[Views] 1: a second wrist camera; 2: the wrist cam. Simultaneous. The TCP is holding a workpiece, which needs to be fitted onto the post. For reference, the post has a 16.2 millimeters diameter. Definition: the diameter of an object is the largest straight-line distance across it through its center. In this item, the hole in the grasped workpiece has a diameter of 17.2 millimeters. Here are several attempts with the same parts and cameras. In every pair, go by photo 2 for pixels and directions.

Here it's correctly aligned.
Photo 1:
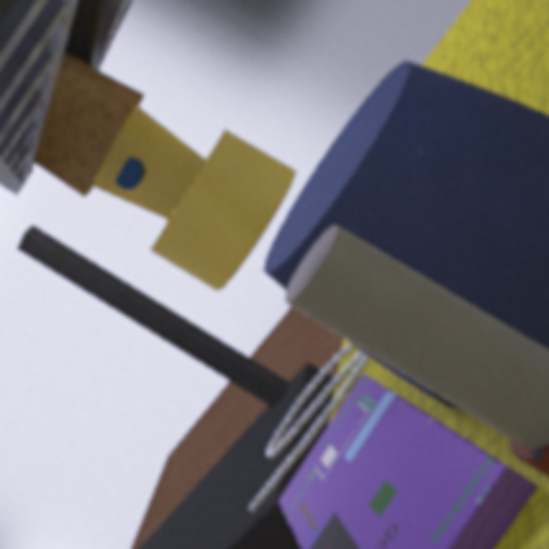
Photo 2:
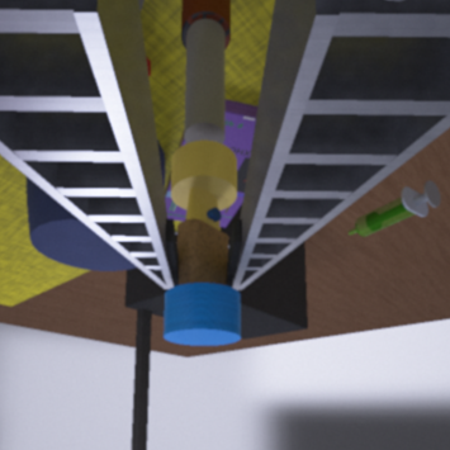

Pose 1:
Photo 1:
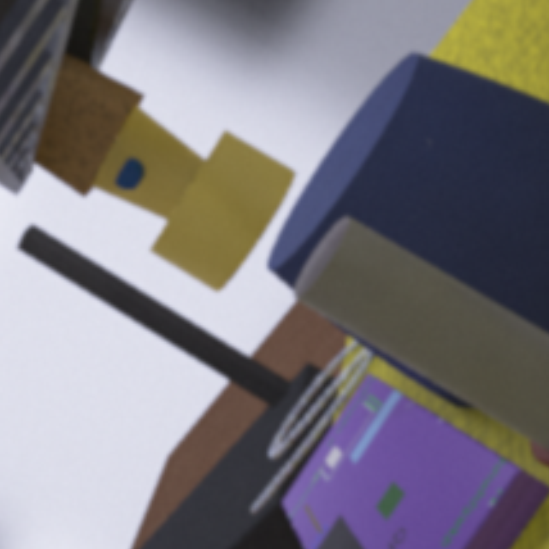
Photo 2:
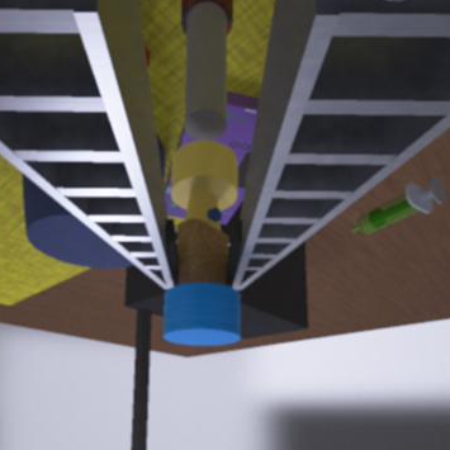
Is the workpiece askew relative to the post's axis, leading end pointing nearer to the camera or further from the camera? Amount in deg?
0.0°

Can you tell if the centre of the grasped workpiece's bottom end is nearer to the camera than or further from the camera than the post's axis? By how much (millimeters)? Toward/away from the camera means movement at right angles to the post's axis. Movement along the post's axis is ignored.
6.7 mm further

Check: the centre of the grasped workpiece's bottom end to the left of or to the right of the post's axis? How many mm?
0.2 mm left

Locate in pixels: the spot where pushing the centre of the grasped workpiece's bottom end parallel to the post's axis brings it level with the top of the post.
(205, 138)

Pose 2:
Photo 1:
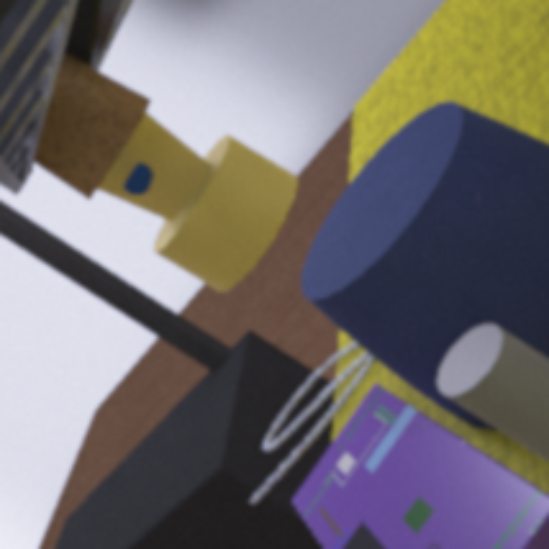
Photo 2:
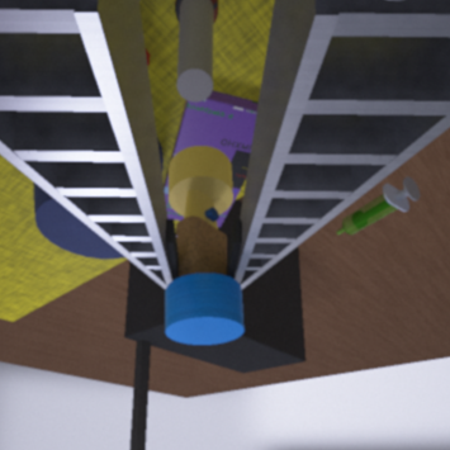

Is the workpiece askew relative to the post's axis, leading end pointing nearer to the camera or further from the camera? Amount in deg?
1.2° further

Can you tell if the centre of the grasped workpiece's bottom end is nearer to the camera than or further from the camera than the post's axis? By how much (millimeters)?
3.1 mm nearer

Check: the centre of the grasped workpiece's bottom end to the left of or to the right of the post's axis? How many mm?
2.9 mm right

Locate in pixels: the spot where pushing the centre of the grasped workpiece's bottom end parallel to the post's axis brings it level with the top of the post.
(201, 79)

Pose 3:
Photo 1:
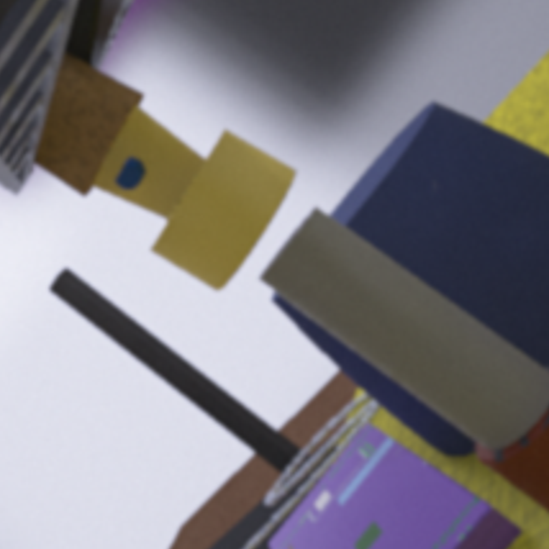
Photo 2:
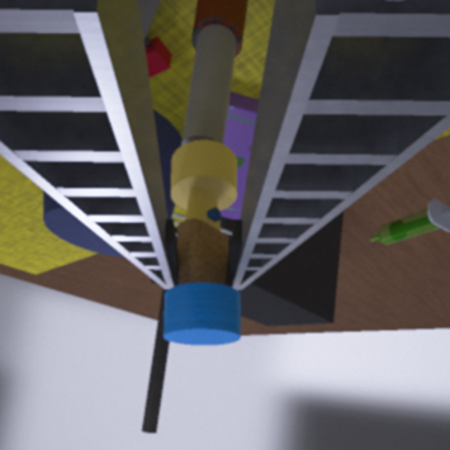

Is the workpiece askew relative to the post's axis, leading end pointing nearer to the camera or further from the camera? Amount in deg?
3.8° further

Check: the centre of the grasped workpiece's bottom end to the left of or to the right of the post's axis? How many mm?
1.7 mm right

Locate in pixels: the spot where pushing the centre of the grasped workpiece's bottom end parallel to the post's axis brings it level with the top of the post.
(206, 149)

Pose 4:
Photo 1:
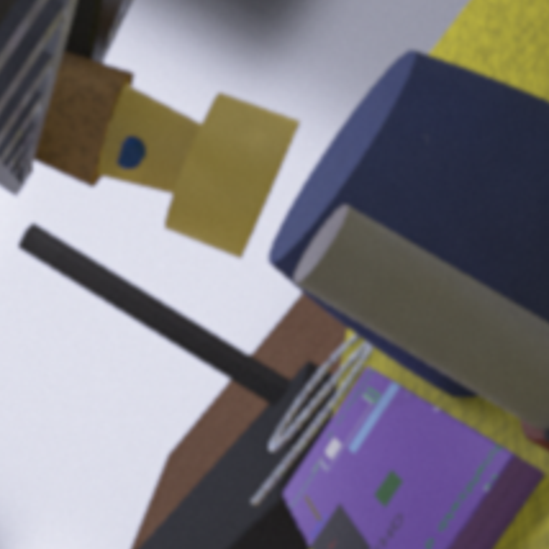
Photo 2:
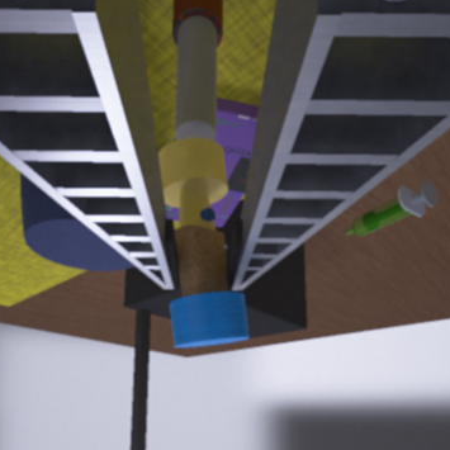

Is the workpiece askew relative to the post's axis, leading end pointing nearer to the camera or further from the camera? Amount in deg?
7.6° nearer

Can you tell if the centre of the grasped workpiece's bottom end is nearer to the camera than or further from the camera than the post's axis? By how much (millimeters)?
4.5 mm nearer

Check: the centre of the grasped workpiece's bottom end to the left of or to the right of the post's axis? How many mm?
2.2 mm left

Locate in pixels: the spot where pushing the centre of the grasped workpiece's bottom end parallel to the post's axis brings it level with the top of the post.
(190, 127)

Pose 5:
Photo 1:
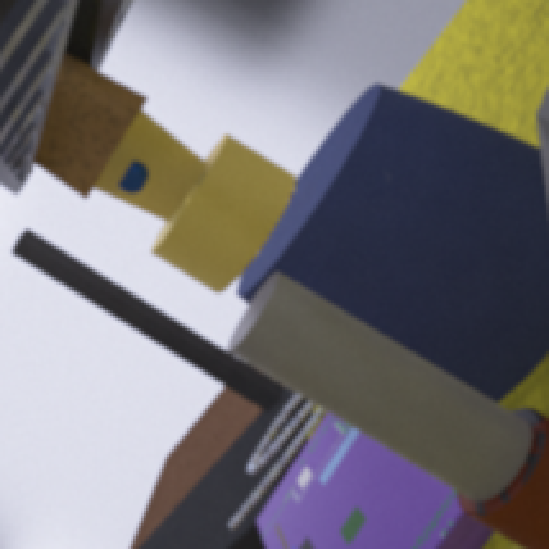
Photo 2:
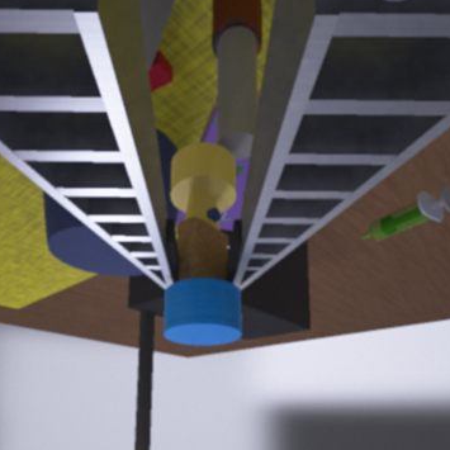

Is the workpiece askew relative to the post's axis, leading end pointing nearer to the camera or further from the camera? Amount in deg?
3.4° further

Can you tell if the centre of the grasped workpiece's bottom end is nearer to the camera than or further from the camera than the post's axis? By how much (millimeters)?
3.0 mm further

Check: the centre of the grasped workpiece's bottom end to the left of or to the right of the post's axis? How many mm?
13.4 mm left

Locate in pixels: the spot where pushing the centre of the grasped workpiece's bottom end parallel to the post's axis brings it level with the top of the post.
(203, 152)
